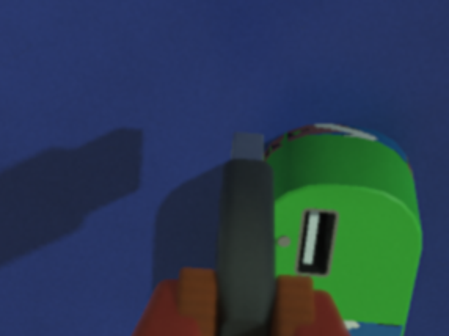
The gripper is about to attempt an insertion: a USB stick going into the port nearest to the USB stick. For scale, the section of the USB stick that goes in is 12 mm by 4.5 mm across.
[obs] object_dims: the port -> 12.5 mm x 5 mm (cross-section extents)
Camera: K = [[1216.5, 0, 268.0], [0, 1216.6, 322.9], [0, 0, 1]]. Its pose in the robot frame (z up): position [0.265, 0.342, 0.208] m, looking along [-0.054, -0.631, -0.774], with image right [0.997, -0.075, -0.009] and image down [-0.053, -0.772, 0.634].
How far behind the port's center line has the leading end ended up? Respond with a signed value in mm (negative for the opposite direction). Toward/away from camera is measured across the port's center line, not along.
-16

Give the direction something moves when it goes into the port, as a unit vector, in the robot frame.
[0.00, 0.00, -1.00]

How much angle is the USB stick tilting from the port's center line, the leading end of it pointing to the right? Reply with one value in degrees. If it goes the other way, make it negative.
-1

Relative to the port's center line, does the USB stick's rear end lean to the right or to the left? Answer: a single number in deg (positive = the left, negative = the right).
-1

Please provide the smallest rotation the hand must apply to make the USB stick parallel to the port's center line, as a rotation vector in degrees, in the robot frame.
[2, -1, 0]

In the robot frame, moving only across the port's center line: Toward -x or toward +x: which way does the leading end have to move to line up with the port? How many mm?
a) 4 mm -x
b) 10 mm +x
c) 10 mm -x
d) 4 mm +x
b

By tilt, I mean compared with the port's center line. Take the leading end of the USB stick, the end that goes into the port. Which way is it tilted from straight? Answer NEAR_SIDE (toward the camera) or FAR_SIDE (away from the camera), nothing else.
FAR_SIDE

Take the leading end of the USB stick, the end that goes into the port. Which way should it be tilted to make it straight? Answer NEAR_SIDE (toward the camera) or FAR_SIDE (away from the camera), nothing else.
NEAR_SIDE

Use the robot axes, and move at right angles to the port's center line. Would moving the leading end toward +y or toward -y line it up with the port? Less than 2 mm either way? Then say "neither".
-y
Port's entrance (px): (316, 243)
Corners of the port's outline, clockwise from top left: (305, 210), (336, 212), (326, 274), (297, 272)
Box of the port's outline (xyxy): [297, 210, 336, 274]
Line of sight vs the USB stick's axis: 30 deg
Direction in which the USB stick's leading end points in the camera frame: [-0.01, -0.61, 0.80]
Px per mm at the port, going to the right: 6.1
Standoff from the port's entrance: 2 mm
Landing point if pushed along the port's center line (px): (245, 160)
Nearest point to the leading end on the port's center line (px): (316, 249)
